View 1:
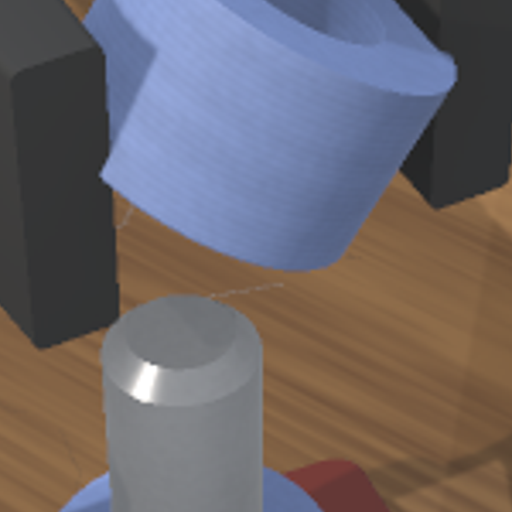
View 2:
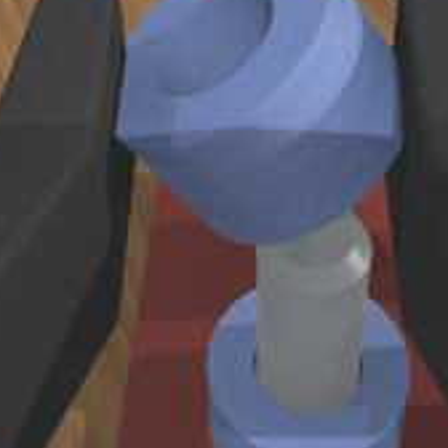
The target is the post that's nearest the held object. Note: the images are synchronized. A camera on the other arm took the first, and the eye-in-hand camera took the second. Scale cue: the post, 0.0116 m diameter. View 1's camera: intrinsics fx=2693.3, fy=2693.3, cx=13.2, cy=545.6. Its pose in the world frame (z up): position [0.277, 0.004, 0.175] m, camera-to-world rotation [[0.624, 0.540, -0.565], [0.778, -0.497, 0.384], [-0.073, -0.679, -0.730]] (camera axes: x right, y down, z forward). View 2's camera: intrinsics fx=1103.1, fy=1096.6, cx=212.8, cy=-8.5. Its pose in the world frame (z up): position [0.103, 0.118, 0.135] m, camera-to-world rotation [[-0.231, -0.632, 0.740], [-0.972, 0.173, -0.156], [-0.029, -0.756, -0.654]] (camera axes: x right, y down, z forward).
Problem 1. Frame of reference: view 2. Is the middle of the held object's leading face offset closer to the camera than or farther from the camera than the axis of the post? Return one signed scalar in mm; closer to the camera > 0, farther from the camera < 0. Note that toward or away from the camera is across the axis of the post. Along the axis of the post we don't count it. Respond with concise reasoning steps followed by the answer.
View 2: leading end at [301, 137], post at [314, 235]
View 1: leading end at [196, 167], post at [180, 331]
Let g be the gap along the axis, d the offset away from view 2's camera, and s the offset to the right in view 2
s ≈ -1.6 mm
In view 2 it looks 8.7 mm out along the axis: 0.6 g + 0.8 d + 0.01 s = 8.7
In view 1 it looks 11.1 mm out along the axis: 0.74 g - 0.63 d - 0.24 s = 11.1
Solving: g = 14.5 mm, d = 0.0 mm
Final answer: 0.0
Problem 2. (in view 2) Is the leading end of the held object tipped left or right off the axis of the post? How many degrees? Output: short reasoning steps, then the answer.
Leading end at [301, 137]
10 mm back along its center line: [241, 70]
If it were straight, that would be at [304, 60]
The difference has a component of 63.4 px left
At about 11.62 px/mm, that's 63.4 / 11.62 = 5.5 mm
Its top leans asin(5.5 / 10) = 33° that way, so its leading end points right
Final answer: right, 33°
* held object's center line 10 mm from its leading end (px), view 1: [270, 45]
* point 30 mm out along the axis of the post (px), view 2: [326, 13]
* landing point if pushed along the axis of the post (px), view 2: [298, 234]
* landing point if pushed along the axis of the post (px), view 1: [201, 325]
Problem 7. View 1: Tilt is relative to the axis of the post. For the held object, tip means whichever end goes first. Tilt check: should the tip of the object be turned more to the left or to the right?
right
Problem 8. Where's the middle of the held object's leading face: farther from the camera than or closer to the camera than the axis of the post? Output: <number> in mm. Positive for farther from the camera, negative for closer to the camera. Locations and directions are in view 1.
+0.6
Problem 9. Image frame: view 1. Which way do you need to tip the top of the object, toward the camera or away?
toward
